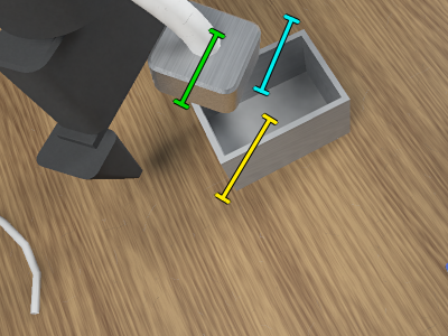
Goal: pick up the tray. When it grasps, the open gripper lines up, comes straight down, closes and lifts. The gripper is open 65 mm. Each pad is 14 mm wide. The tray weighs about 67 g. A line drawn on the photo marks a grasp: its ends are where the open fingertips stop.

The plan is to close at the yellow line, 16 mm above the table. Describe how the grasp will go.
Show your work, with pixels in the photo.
Open fingertips: (222, 198) and (269, 119)
Way in: clear.
The fingers overlap it by 34 mm from their tips.
Width at the pads: 21 mm
Once gripped, the pads press on it about 20° from head-on.
Weight: about 67 g
Center of mass: (271, 112), 50 mm horizontally from the middle of where it's gripped
The pads can hold that.
Answer: It's held firmly, and lifts cleanly.
